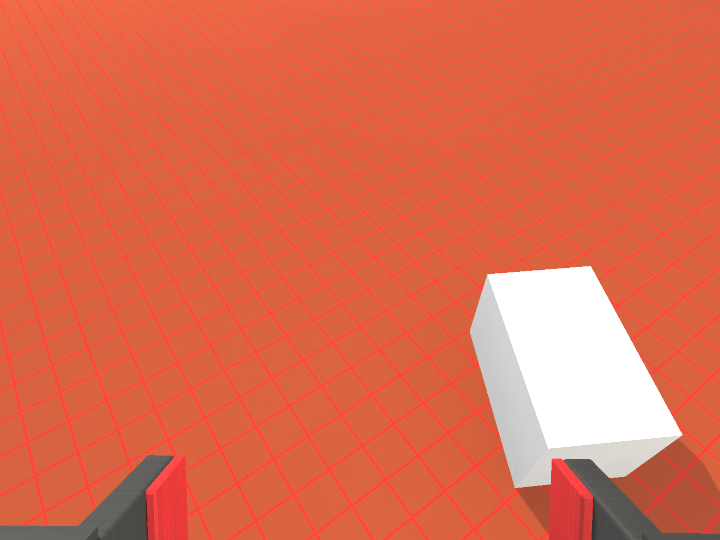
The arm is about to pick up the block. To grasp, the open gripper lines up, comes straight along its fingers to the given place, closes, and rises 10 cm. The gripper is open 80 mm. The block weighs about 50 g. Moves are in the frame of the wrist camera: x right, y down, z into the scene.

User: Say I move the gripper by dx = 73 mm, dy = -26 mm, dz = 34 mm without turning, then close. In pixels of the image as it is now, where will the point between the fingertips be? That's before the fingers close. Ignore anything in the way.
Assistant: (613, 359)

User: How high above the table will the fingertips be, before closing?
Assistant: 20 mm

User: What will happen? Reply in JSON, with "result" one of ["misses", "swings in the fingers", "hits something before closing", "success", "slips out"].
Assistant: {"result": "success"}

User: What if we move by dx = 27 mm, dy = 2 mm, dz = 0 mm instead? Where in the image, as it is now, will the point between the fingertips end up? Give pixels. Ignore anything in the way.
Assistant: (491, 517)
